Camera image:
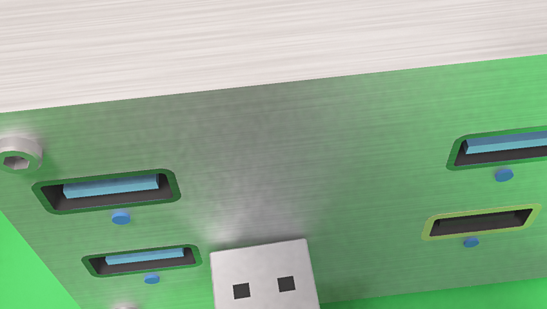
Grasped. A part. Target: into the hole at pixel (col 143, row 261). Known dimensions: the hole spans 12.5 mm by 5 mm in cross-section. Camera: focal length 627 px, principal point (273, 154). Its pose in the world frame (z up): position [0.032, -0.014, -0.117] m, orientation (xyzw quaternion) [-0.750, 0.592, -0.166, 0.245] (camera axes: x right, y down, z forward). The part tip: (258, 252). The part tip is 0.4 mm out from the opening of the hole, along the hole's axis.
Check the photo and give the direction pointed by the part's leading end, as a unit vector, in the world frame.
[0.92, 0.38, -0.01]
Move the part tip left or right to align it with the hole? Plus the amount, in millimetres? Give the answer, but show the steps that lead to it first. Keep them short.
Leading end at (258, 252), hole at (143, 261)
Gap along the axis ≈ 0.4 mm
Pushed straight in, it lands at (258, 249)
Its miss has a component of 115.5 px right
Scale that way ≈ 8.08 px/mm
Offset = 115.5 / 8.08 = 14.3 mm
Final answer: Left, 14.3 mm
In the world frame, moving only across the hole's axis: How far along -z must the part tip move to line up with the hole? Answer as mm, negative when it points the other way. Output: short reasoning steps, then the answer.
Move right ≈ -14.3 mm, along [0.34, -0.93, -0.12]
Move to the far side ≈ 1.3 mm, along [-0.04, 0.11, -0.99]
z: -14.3 × -0.12 + 1.3 × -0.99 = 0.4 mm
Final answer: -0.4
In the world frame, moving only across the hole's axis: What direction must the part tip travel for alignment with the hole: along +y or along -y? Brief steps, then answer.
Move right ≈ -14.3 mm, along [0.34, -0.93, -0.12]
Move to the far side ≈ 1.3 mm, along [-0.04, 0.11, -0.99]
y: -14.3 × -0.93 + 1.3 × 0.11 = 13.4 mm
Final answer: +y
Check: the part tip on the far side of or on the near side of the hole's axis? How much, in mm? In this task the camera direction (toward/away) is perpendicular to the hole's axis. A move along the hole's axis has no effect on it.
Near side, 1.3 mm
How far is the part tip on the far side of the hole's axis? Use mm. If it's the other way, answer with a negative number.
-1.3
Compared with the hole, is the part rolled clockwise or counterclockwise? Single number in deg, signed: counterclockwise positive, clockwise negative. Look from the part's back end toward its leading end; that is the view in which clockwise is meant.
0
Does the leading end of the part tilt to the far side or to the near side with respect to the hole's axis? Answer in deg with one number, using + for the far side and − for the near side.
1
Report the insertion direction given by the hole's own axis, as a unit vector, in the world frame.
[0.94, 0.35, 0.00]
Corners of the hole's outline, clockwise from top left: (87, 258), (190, 246), (196, 263), (98, 275)
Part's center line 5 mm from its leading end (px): (264, 289)
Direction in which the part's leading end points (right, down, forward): [-0.15, -0.81, 0.57]
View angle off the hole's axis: 64 deg
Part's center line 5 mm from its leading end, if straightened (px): (262, 289)
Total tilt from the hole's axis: 2 deg
